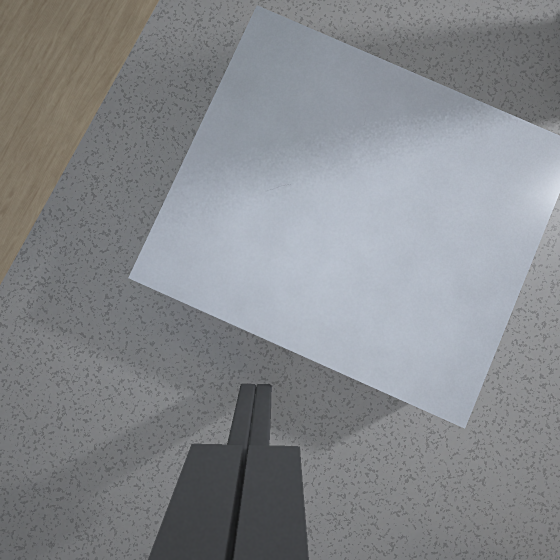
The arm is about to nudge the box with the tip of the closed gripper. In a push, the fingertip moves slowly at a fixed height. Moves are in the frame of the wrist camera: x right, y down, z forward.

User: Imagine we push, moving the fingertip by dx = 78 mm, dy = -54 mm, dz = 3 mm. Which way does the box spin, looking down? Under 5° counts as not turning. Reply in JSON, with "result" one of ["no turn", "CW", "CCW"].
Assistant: {"result": "CCW"}
